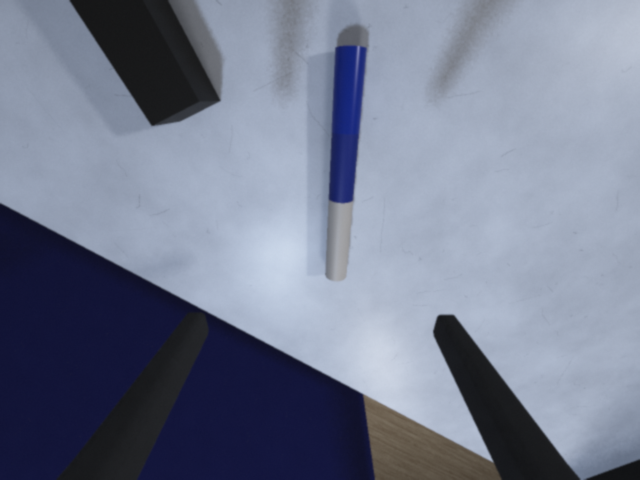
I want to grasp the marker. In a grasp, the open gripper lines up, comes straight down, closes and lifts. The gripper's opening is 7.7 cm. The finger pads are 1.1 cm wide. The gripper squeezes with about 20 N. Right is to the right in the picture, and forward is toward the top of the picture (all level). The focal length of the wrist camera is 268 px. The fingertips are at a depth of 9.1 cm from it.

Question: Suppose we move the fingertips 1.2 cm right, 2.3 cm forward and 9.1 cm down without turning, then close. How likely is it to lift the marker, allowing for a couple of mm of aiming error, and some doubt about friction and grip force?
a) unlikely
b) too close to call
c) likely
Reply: a

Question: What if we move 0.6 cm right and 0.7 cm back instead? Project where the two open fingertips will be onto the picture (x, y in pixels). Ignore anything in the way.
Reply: [229, 337] and [449, 339]

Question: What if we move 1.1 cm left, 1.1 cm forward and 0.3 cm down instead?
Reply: [171, 289] and [406, 291]

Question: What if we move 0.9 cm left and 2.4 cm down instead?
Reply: [207, 279] and [391, 280]

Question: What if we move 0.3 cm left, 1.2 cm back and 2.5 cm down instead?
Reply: [226, 300] and [401, 301]

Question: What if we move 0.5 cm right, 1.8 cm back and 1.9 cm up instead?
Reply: [210, 412] and [462, 414]

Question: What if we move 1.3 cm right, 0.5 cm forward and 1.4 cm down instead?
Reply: [252, 285] and [457, 286]

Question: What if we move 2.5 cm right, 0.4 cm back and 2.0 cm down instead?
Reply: [287, 295] and [475, 296]
